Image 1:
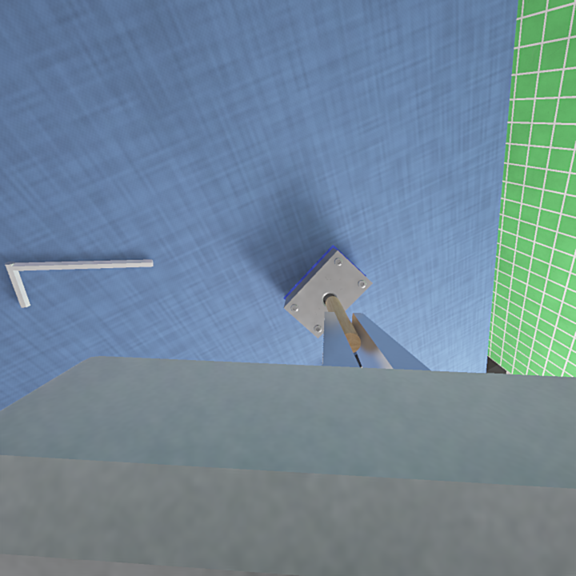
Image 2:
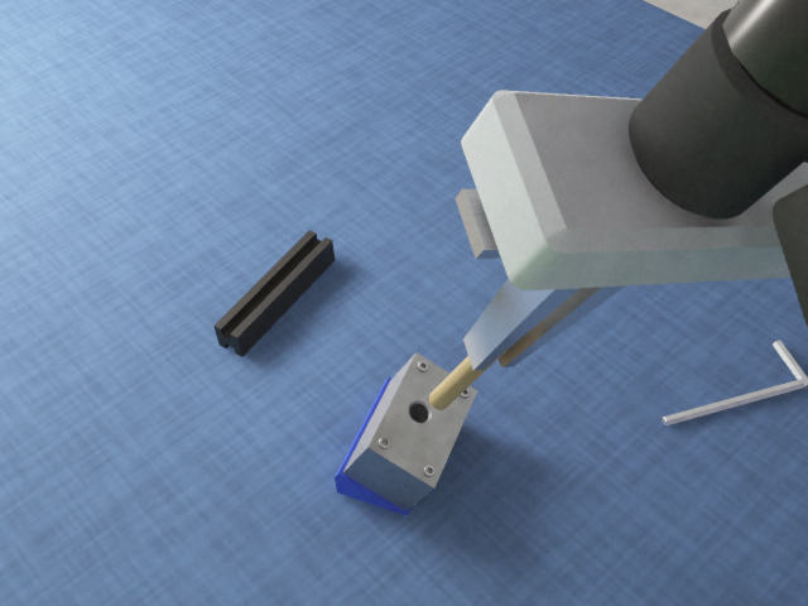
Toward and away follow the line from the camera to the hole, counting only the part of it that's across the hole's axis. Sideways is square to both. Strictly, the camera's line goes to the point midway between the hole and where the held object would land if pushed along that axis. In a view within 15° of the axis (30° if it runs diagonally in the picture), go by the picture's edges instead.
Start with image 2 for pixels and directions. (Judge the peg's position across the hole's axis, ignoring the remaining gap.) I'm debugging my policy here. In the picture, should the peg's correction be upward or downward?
Upward
